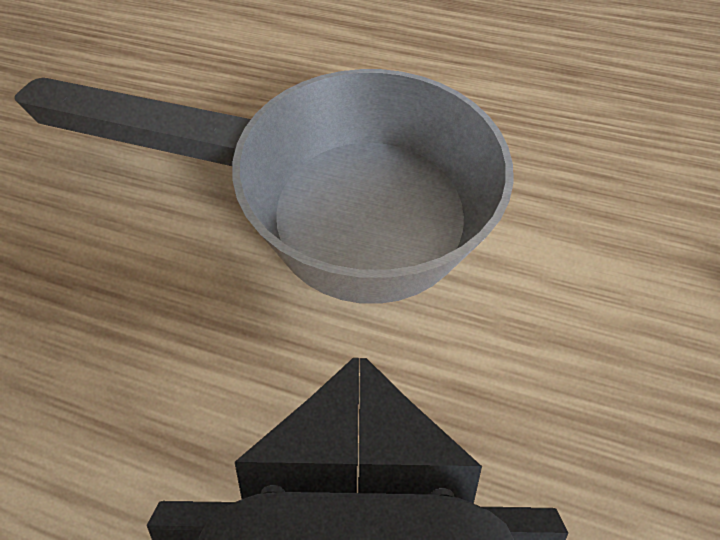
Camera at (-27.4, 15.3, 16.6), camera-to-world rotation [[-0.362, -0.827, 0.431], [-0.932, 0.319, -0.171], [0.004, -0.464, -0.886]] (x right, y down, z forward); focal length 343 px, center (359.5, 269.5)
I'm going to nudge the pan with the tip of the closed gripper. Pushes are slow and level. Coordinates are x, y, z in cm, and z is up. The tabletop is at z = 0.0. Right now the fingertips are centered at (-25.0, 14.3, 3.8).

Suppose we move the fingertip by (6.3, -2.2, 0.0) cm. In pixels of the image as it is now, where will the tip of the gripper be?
(354, 220)

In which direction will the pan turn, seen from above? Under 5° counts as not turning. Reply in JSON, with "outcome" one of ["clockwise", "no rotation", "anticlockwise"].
{"outcome": "no rotation"}
